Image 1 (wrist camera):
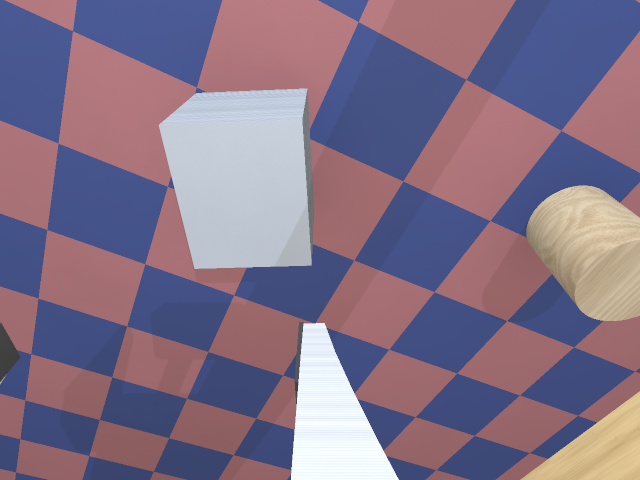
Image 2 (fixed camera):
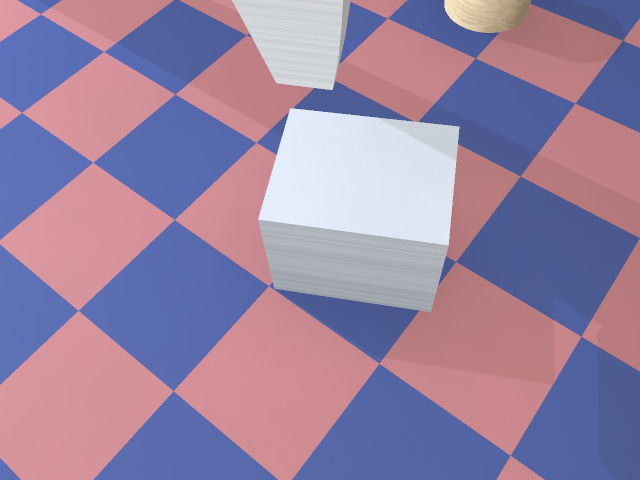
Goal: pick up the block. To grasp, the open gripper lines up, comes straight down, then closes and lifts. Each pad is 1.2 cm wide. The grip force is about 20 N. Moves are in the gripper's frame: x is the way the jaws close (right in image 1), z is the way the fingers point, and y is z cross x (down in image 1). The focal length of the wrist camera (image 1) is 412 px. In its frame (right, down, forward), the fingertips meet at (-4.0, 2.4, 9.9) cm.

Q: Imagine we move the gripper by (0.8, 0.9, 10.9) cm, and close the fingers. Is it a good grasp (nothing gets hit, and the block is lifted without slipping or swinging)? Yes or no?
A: Yes

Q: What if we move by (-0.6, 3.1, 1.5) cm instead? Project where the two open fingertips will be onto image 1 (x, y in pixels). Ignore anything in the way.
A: (62, 375) and (285, 375)

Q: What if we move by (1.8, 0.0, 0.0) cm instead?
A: (83, 339) and (373, 339)

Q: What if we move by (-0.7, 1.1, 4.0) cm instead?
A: (83, 276) and (288, 275)

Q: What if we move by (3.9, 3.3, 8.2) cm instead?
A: (243, 258) and (398, 258)

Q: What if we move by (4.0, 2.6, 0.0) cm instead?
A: (194, 407) and (450, 408)

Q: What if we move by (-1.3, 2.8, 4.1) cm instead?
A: (81, 312) and (273, 312)

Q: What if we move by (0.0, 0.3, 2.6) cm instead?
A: (71, 285) and (304, 284)
